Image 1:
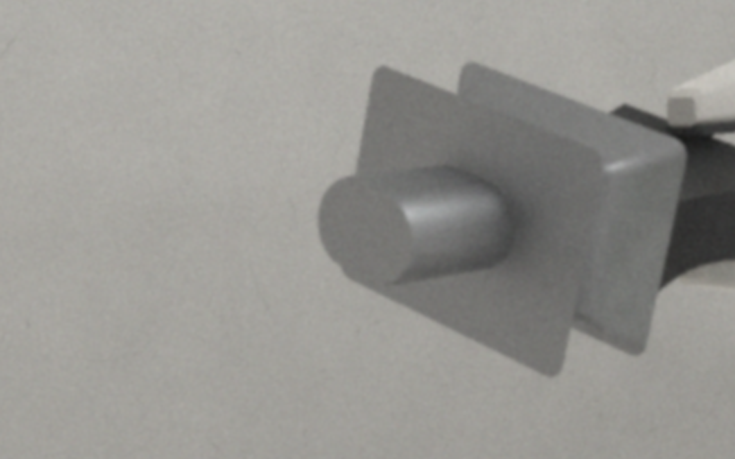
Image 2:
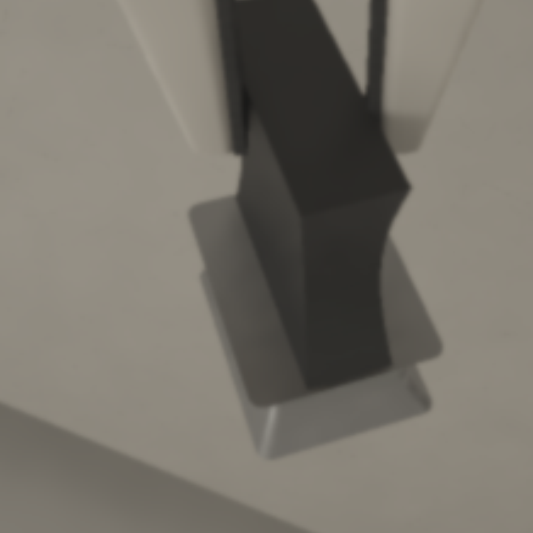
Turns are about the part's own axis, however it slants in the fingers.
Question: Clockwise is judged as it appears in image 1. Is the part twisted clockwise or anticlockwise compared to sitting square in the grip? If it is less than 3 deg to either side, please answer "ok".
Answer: clockwise
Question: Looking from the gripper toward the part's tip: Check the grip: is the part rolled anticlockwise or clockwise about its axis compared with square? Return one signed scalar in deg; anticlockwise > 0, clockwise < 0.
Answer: +19
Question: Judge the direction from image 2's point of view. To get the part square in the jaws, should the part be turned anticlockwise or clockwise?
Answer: clockwise
